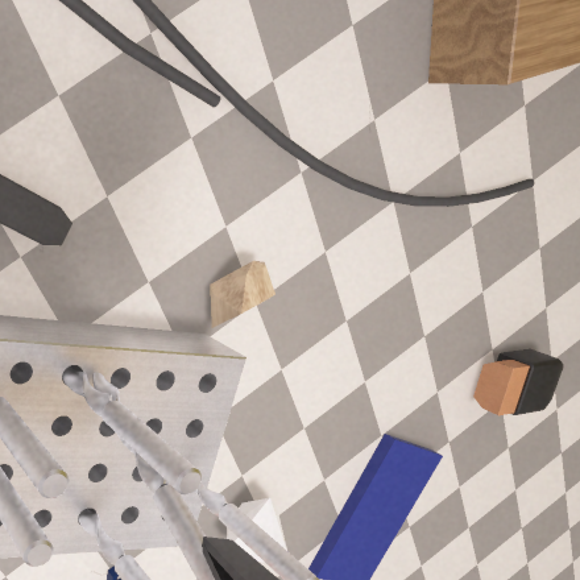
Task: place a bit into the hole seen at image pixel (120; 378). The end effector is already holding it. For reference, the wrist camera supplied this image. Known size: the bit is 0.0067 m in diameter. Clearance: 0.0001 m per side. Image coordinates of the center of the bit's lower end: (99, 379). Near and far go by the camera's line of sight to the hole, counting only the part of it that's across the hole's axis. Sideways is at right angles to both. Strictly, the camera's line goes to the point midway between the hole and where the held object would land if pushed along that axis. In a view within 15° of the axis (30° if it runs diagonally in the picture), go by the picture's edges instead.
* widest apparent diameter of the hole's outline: 23 px
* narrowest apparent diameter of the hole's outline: 18 px
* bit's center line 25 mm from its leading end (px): (130, 432)
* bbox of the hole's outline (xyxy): [110, 367, 130, 388]
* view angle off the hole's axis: 35°
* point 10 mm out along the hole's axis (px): (135, 390)
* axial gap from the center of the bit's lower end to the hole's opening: 2 mm
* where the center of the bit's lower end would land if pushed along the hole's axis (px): (97, 377)
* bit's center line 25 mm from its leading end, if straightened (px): (138, 412)
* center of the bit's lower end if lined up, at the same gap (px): (123, 380)

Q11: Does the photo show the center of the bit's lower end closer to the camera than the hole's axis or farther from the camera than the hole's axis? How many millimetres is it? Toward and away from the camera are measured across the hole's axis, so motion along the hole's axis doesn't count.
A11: 7 mm closer

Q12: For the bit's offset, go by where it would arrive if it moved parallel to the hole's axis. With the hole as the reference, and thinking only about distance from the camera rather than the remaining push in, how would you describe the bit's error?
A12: Closer to the camera than the target

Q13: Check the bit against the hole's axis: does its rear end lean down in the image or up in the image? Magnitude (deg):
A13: 13° down

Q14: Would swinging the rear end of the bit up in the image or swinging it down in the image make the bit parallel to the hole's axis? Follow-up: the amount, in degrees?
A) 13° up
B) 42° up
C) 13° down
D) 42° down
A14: A
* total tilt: 15°
